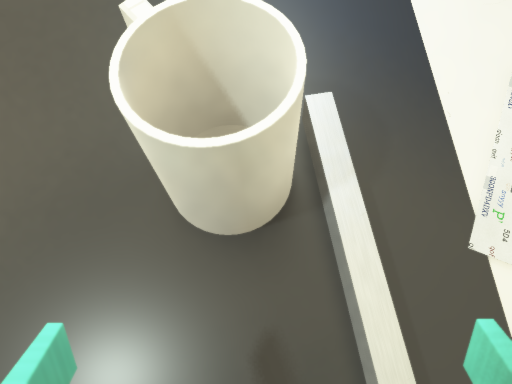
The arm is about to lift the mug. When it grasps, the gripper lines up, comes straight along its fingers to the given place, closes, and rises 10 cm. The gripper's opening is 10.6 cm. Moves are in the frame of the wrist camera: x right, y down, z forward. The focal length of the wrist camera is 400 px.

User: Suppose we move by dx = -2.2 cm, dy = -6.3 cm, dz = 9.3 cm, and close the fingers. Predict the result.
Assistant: It's held firmly, and lifts cleanly.

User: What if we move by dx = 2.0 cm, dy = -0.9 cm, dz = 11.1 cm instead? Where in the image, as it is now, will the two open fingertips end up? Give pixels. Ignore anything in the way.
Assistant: (200, 252) and (396, 249)
